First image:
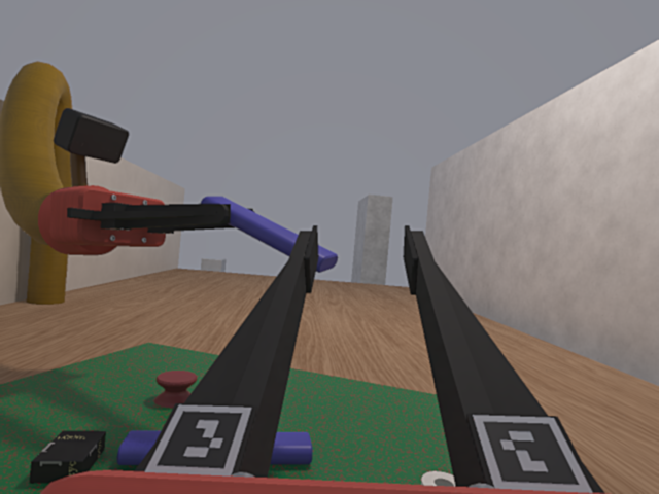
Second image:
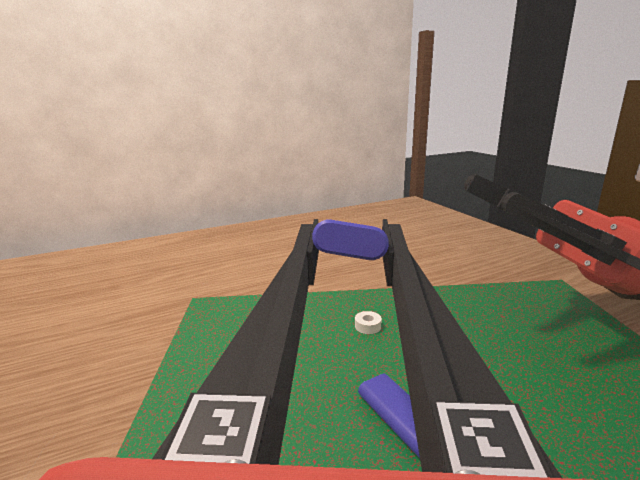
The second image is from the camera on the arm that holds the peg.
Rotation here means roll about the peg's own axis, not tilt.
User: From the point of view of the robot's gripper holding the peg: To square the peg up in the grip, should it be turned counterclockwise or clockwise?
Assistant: Counterclockwise
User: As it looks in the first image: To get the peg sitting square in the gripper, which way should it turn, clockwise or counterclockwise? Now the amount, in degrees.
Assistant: Clockwise, 9 degrees
